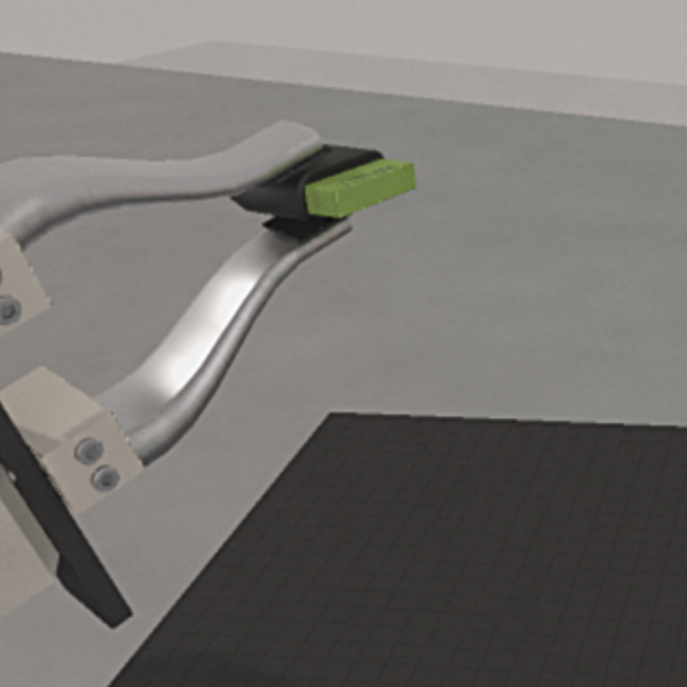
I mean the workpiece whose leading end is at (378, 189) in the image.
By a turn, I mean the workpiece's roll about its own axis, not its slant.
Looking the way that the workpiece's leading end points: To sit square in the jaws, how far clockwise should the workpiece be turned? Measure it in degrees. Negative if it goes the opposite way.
17
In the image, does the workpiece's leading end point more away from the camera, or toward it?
Toward
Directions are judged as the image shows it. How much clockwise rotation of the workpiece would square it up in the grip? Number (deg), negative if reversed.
-17
